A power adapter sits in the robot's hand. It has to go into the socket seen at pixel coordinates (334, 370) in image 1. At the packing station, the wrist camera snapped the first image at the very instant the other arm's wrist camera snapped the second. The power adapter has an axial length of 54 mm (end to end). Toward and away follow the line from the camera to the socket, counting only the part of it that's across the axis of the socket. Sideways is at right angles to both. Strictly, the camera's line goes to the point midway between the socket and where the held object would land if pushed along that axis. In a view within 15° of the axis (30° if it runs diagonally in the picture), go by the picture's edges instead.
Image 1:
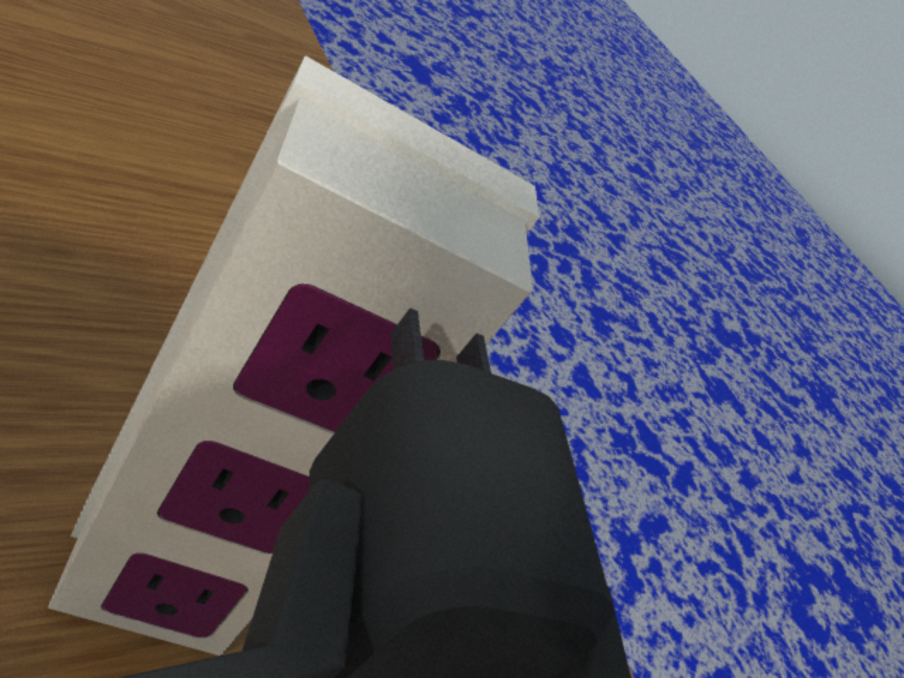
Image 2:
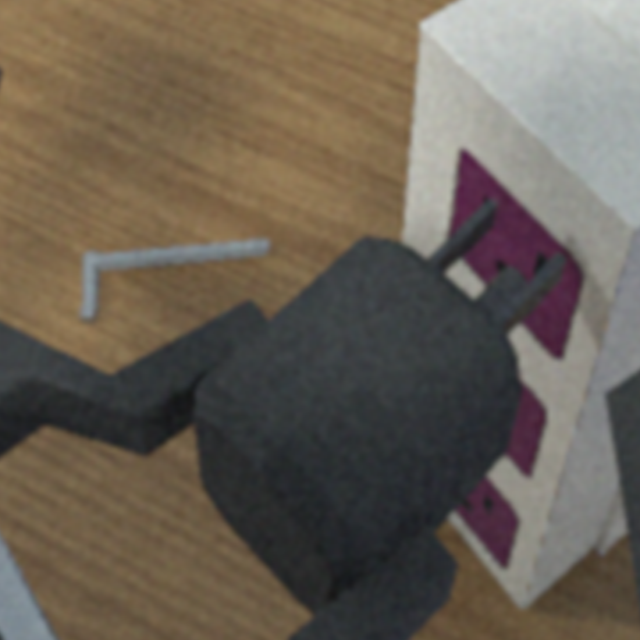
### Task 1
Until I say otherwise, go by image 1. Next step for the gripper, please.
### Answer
Swing the power adapter's tail end 8° left and 3° closer to the camera, pivoting on its tip. Shift the power adapter 14.8 mm left and 14.1 mm farther from the camera. Then guide it straight in.
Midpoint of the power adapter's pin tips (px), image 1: (421, 352)
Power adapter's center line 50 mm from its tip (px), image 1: (456, 641)
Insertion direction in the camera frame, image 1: [0.01, -0.65, 0.76]
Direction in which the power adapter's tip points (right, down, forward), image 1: [-0.11, -0.70, 0.70]
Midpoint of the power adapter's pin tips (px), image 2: (522, 256)
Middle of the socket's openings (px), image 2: (510, 256)
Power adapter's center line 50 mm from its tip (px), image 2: (282, 497)
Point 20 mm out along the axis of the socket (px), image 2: (418, 323)
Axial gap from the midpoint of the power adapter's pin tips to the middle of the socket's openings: 7.8 mm
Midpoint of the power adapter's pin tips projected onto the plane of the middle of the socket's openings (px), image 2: (559, 229)
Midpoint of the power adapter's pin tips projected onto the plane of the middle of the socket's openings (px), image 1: (423, 322)
